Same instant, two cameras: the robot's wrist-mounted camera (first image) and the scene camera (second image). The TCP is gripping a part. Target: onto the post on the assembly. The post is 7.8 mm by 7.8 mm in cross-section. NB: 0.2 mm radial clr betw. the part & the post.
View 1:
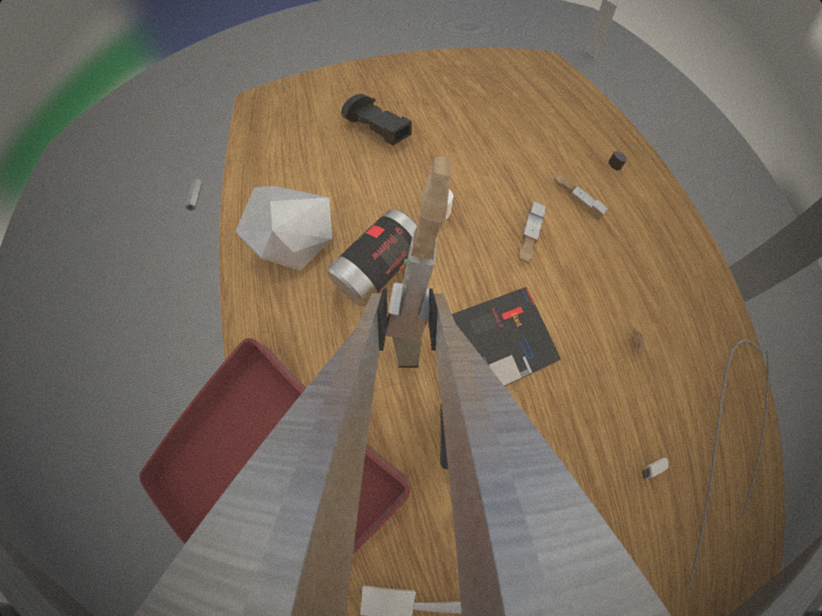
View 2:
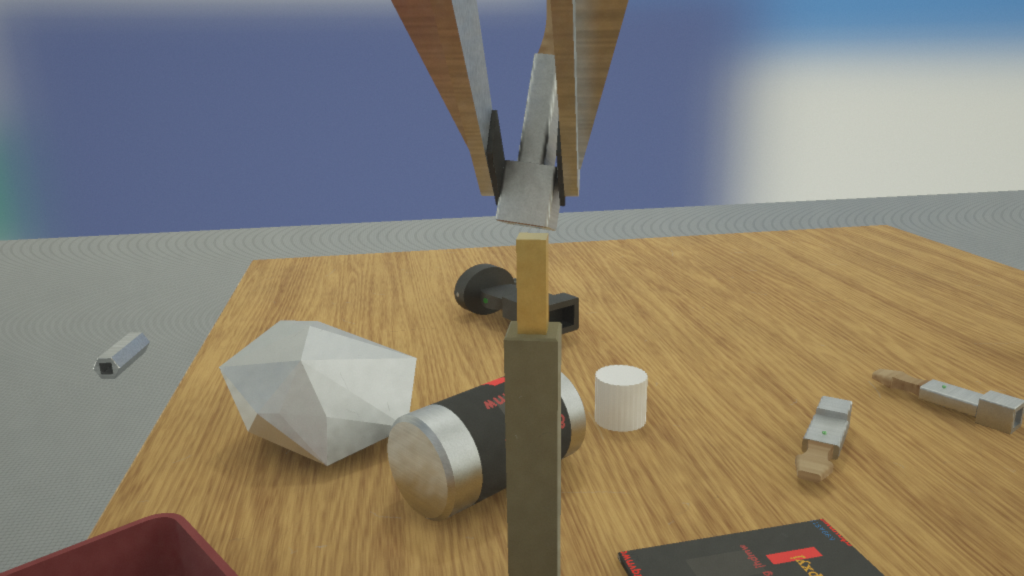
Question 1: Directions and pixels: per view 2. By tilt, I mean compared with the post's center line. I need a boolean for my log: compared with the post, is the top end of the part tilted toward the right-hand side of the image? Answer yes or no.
yes
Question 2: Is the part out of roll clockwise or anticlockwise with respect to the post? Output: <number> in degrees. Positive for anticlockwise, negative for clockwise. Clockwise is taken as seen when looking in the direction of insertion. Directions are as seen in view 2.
-7
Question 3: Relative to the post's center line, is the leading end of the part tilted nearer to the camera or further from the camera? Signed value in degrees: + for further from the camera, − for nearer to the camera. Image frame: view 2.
-14
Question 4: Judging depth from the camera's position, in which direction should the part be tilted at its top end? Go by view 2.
Toward the camera's position
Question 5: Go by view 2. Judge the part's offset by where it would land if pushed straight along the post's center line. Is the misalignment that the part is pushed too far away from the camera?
No
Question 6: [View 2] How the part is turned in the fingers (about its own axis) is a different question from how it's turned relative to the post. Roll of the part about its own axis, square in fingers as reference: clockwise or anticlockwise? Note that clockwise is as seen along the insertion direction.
Clockwise
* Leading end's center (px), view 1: (404, 324)
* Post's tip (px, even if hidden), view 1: (406, 301)
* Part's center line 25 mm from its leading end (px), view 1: (415, 280)
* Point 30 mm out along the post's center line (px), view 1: (405, 265)
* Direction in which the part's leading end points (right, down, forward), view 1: [-0.14, 0.57, 0.81]
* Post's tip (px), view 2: (532, 236)
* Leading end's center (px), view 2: (526, 225)
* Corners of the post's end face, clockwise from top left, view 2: (519, 232), (548, 233), (546, 239), (516, 239)
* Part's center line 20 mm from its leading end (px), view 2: (539, 145)
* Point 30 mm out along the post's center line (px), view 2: (531, 119)
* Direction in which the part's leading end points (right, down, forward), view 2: [-0.16, 0.99, 0.05]
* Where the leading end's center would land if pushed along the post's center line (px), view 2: (526, 246)
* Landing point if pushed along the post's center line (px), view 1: (405, 328)
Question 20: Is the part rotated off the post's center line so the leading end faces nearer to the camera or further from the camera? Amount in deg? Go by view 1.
15° nearer
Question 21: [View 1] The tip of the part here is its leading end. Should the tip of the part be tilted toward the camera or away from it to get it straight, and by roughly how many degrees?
Away from the camera, 15°
